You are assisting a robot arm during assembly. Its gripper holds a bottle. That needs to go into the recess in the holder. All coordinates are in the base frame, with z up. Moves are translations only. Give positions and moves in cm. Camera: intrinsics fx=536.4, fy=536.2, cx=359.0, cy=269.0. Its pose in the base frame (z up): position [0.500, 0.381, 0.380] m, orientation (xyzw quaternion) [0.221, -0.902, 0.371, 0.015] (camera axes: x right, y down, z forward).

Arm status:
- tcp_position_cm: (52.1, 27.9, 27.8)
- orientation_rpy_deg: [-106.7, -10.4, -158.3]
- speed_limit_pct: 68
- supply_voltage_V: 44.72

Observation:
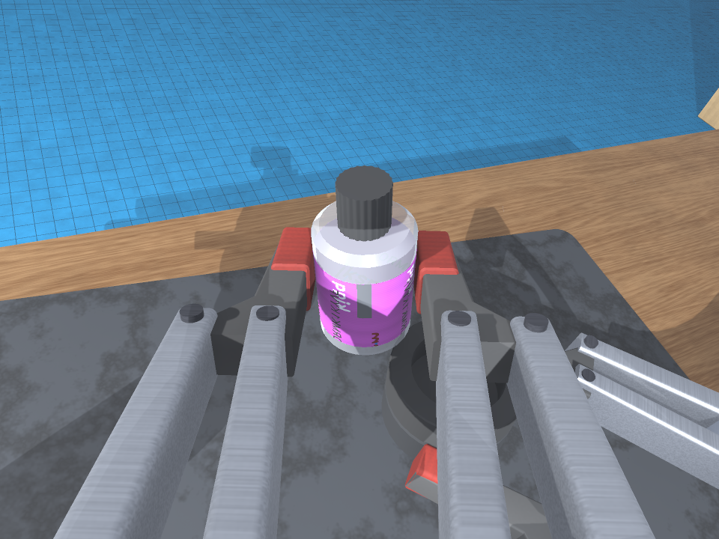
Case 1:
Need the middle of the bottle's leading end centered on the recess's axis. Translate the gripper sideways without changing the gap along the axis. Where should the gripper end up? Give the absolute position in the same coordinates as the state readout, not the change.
(49.2, 27.9, 28.2)
